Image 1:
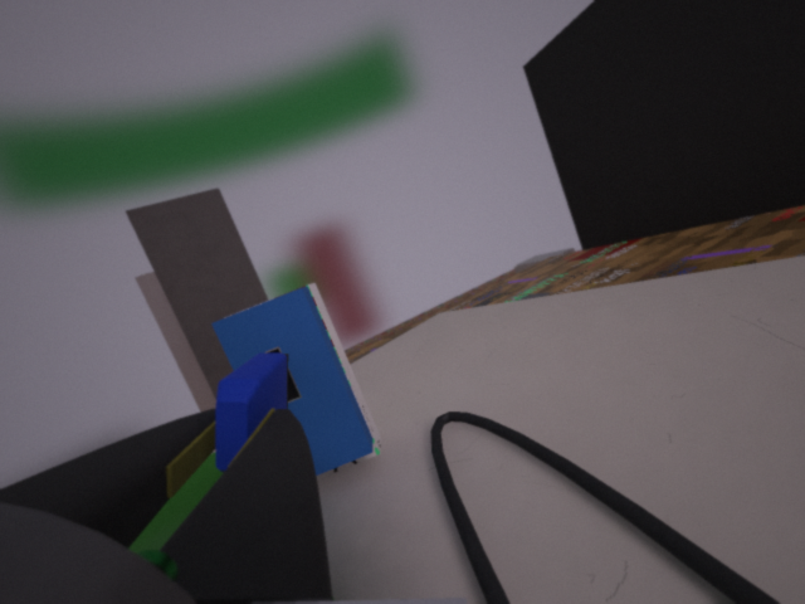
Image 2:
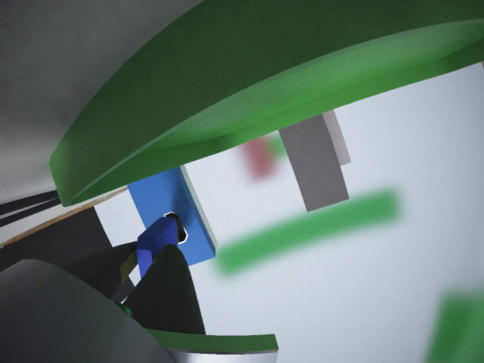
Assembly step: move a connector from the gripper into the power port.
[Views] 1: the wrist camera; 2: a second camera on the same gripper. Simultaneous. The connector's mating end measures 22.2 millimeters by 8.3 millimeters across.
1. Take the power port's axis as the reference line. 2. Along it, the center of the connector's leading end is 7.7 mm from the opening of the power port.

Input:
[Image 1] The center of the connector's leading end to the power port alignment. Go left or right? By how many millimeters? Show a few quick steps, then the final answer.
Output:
Tip at [277, 380], power port at [279, 376]
Gap along the axis ≈ 7.7 mm
Pushed straight in, it lands at [282, 374]
Its miss has a component of 3.3 px right
Scale that way ≈ 2.43 px/mm
Offset = 3.3 / 2.43 = 1.4 mm
Final answer: 1.4 mm left
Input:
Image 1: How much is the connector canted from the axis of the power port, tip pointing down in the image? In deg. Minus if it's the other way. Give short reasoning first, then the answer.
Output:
Tip at [277, 380]
30 mm back along its center line: [253, 409]
If it were straight, that would be at [250, 411]
The difference has a component of 2.2 px up in the image
At about 3.07 px/mm, that's 2.2 / 3.07 = 0.7 mm
Its rear end leans asin(0.7 / 30) = 1° that way, so its tip points down in the image
Final answer: 1
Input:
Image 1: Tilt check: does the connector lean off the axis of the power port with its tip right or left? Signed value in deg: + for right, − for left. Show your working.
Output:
Tip at [277, 380]
30 mm back along its center line: [253, 409]
If it were straight, that would be at [250, 411]
The difference has a component of 3.3 px right
At about 3.27 px/mm, that's 3.3 / 3.27 = 1.0 mm
Its rear end leans asin(1.0 / 30) = 2° that way, so its tip points left
Final answer: -2
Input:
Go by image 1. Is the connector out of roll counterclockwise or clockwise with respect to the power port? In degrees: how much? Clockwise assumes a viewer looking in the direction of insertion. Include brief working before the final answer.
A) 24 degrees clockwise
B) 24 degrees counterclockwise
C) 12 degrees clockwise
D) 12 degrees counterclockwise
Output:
Across its tip, its midline runs from [266, 380] to [288, 380]
Matched to the power port, that would run from [267, 384] to [287, 376]
So it's rolled about 24° clockwise
Final answer: A
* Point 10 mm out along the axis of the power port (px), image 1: [272, 384]
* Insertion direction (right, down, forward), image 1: [-0.07, -0.10, 0.99]
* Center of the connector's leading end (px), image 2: [172, 231]
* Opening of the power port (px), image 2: [176, 227]
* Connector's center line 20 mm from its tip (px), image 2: [163, 243]
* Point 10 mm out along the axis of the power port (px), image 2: [173, 232]
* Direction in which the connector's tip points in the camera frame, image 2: [-0.02, -0.13, 0.99]
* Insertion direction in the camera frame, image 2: [-0.06, -0.11, 0.99]
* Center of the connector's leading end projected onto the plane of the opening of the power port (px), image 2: [175, 228]
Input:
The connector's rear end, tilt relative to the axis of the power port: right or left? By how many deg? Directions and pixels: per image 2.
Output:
2 degrees left
